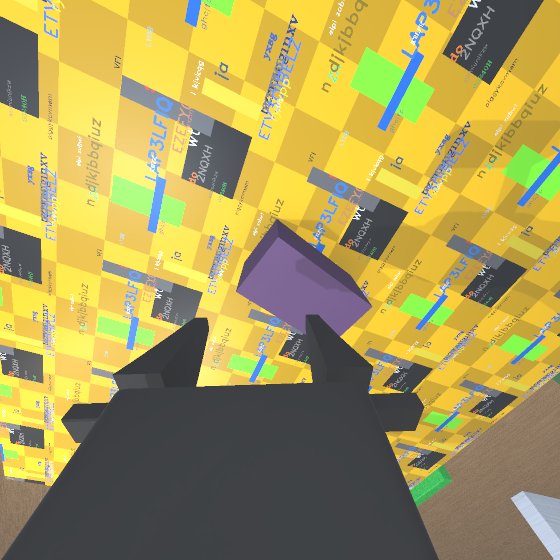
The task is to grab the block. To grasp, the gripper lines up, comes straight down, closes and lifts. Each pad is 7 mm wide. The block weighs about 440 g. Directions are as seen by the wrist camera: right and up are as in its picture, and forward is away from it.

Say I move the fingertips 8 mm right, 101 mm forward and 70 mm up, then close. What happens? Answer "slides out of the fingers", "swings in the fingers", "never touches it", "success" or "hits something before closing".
slides out of the fingers

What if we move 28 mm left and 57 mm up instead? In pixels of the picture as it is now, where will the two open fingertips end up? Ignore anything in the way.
(153, 212) and (250, 210)

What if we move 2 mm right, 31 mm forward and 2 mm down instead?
(225, 317) and (302, 315)
